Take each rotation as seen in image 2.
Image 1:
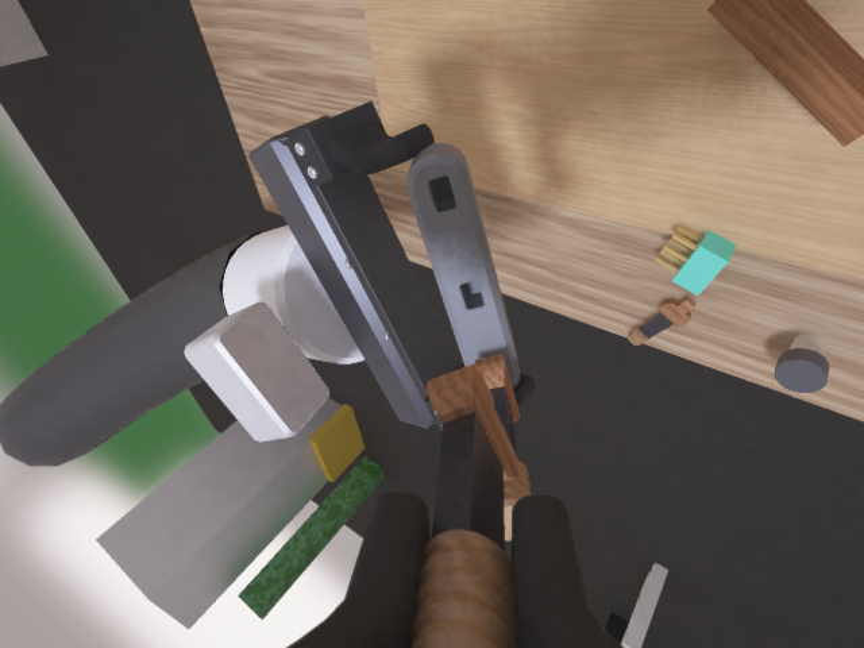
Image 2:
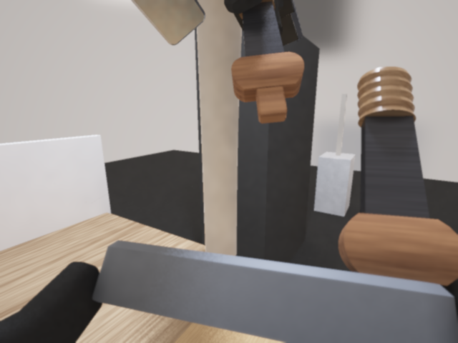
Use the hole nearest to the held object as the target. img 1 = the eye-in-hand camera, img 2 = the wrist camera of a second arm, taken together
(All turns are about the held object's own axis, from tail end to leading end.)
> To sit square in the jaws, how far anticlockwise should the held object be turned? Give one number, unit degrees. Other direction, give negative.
+22.3
